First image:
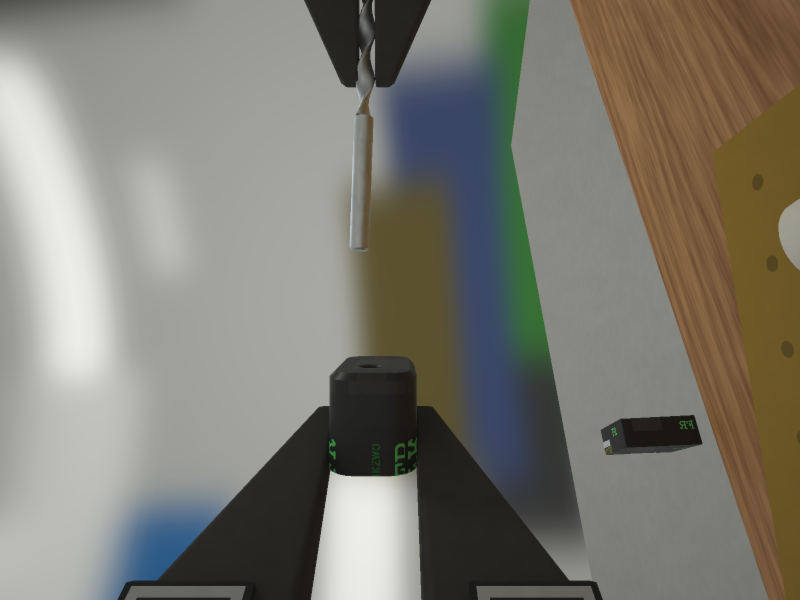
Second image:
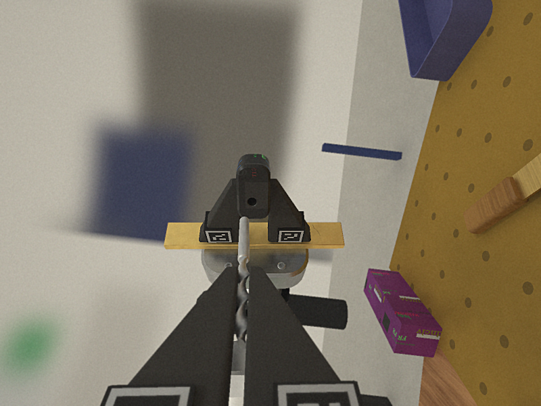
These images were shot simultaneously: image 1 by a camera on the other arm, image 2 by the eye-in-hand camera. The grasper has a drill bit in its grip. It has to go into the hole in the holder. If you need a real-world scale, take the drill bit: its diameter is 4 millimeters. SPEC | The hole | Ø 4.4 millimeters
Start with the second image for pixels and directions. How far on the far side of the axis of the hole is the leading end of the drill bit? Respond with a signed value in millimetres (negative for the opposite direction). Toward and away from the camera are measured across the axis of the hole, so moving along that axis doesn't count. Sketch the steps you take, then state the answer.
The second image: leading end at [244, 220], hole at [252, 202]
The first image: leading end at [359, 250], hole at [371, 366]
Let g be the gap along the axis, d the offset away from the second image's camera, and s the offset to the right in the second image
s ≈ -2.9 mm
In the second image it looks 7.9 mm out along the axis: 0.43 g + 0.9 d + 0.02 s = 7.9
In the first image it looks 23.7 mm out along the axis: 0.99 g - 0.13 d - 0.02 s = 23.7
Solving: g = 23.6 mm, d = -2.4 mm
Final answer: -2.4
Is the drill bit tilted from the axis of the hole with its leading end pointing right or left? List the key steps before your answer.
Leading end at [244, 220]
50 mm back along its center line: [242, 308]
If it were straight, that would be at [236, 308]
The difference has a component of 6.3 px right
At about 3.62 px/mm, that's 6.3 / 3.62 = 1.7 mm
Its tail end leans asin(1.7 / 50) = 2° that way, so its leading end points left
Final answer: left
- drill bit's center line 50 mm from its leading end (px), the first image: [367, 9]
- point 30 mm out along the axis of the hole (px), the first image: [371, 216]
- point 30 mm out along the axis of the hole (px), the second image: [250, 233]
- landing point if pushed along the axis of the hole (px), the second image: [246, 197]
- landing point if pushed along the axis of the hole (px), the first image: [359, 364]
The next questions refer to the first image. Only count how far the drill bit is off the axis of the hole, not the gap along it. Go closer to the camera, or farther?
Closer.
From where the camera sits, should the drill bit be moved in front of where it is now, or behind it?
in front
